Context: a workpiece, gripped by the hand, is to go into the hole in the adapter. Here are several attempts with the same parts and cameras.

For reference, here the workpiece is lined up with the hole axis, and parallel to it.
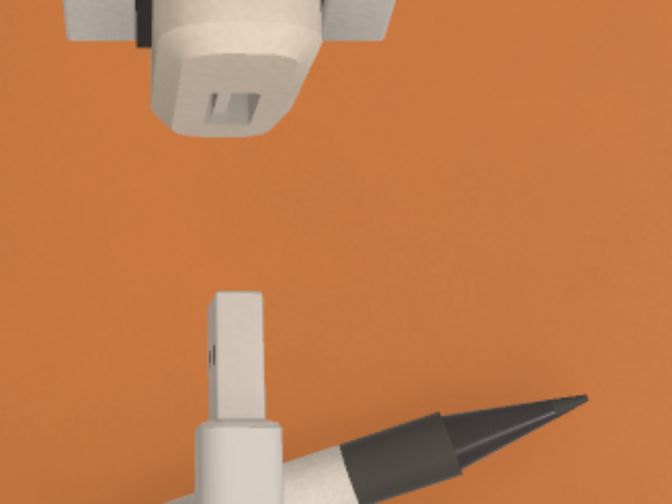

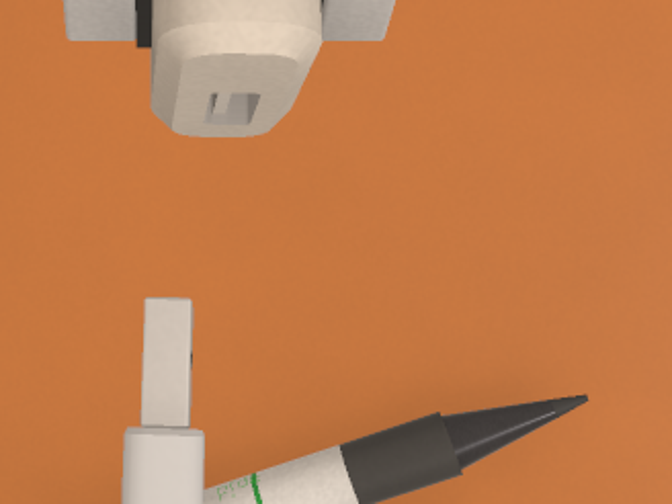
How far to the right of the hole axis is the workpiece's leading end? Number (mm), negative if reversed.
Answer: -6.3
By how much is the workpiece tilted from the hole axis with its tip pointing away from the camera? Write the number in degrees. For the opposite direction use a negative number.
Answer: -2
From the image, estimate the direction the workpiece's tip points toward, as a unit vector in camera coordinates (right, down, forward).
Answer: [0.04, -0.96, 0.28]

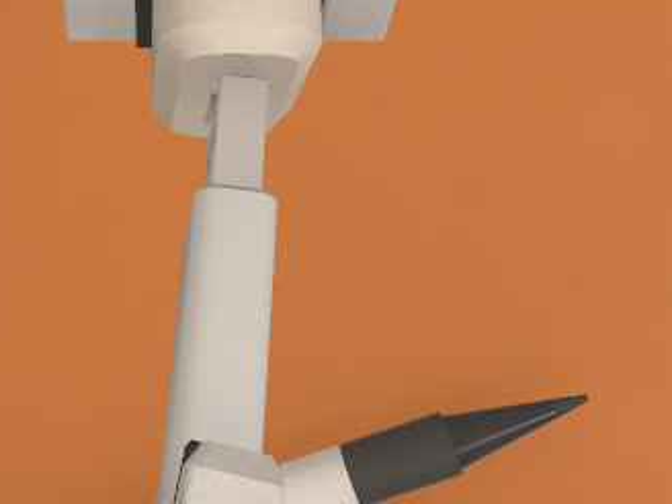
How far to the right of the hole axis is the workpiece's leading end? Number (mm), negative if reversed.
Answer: 0.7
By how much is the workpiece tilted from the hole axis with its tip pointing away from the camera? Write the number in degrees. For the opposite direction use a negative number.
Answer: 13
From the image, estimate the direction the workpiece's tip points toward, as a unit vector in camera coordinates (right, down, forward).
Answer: [0.11, -0.85, 0.52]

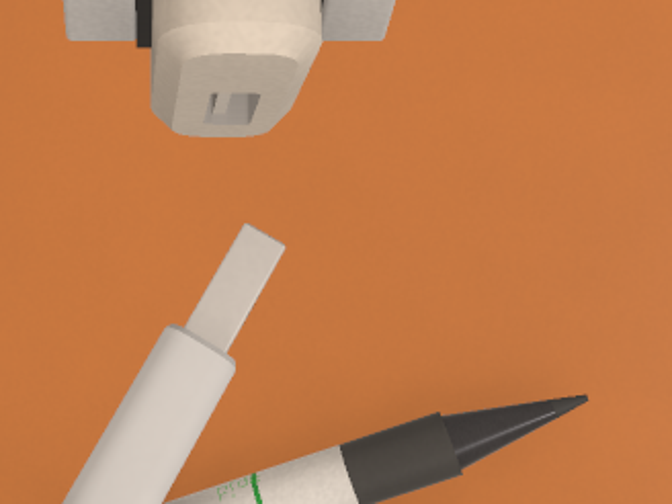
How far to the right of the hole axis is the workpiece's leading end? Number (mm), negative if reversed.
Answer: 2.5
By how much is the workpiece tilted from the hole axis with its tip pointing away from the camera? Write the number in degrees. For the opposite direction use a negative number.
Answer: 9
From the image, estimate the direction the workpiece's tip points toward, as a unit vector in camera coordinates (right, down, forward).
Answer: [0.51, -0.78, 0.37]

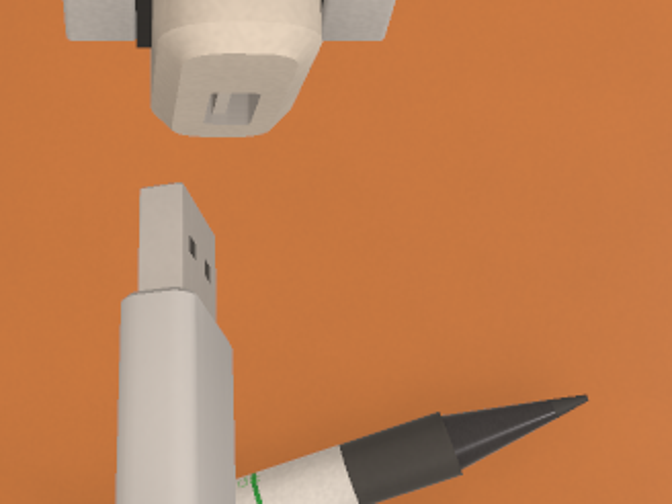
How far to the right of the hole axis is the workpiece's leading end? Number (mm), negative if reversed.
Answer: -5.5
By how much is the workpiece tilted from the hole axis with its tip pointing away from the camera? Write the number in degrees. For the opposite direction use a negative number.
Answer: 18
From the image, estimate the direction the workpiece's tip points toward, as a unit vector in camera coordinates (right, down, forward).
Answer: [0.02, -0.80, 0.59]

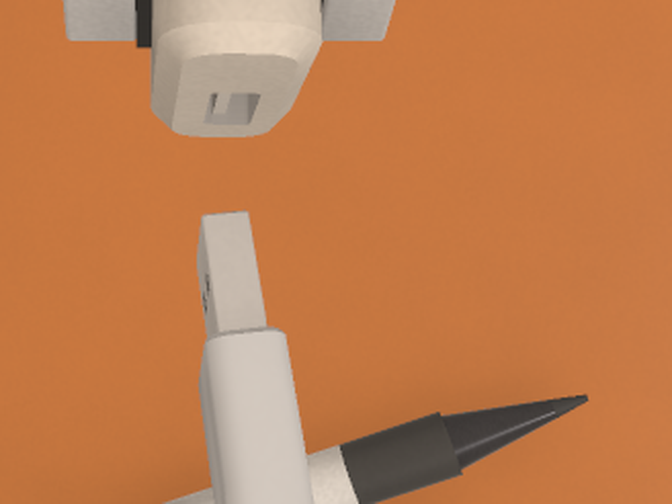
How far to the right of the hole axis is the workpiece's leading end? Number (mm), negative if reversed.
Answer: -1.2
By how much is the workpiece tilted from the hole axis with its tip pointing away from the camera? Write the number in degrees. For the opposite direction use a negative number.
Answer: 12
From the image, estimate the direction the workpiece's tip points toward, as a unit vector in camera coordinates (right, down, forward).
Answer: [-0.11, -0.85, 0.52]

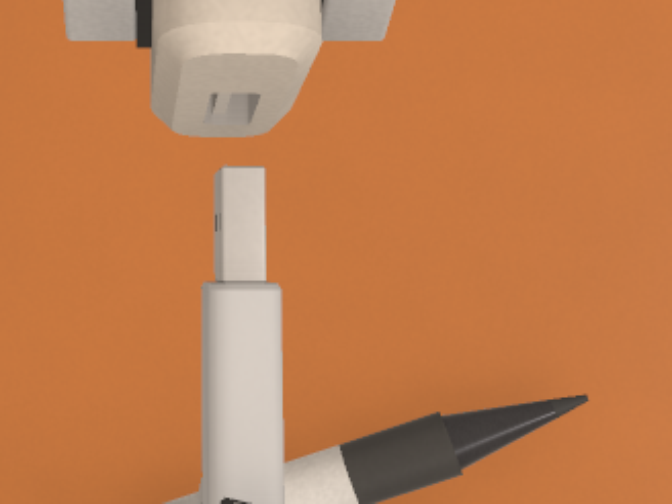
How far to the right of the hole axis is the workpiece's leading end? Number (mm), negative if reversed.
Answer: 0.7
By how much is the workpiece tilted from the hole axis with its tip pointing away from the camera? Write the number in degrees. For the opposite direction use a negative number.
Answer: -9
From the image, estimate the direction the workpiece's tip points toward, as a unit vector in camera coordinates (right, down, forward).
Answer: [0.00, -0.98, 0.17]

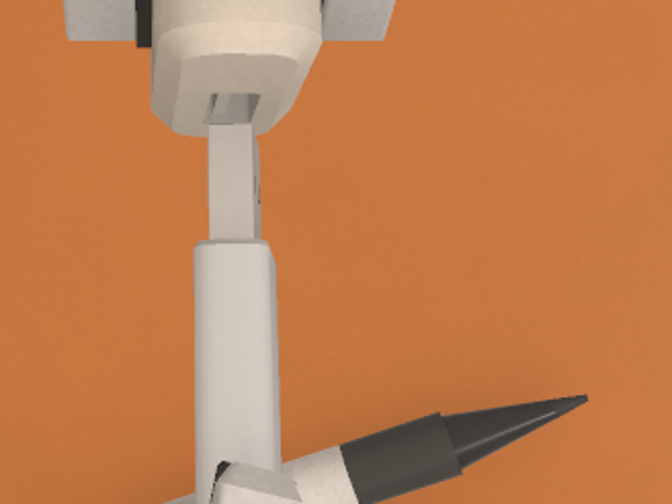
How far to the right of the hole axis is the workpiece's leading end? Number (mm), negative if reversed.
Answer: 0.3
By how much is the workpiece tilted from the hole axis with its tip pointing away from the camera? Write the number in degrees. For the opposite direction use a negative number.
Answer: 0
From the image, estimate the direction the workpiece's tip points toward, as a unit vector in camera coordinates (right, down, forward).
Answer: [0.00, -0.95, 0.32]
